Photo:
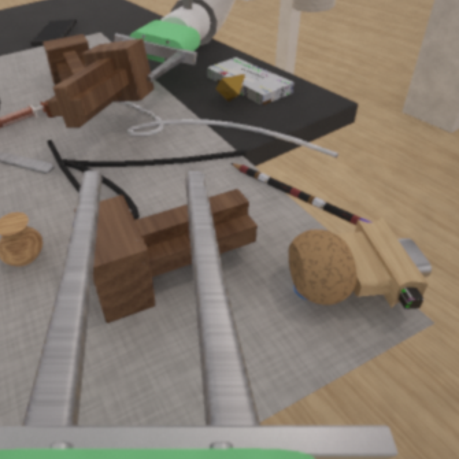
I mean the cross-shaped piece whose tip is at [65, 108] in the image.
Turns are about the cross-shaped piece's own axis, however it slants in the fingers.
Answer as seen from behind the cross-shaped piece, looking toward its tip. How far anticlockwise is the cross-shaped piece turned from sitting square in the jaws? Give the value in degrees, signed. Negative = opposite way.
-18
